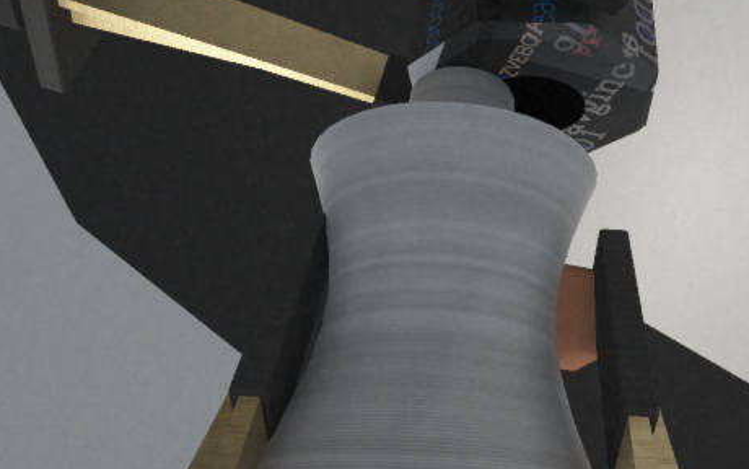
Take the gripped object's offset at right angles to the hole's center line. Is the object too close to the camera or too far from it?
Too close
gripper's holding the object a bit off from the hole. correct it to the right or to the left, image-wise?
to the right
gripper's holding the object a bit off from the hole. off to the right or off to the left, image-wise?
to the left
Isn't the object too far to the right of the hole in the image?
No
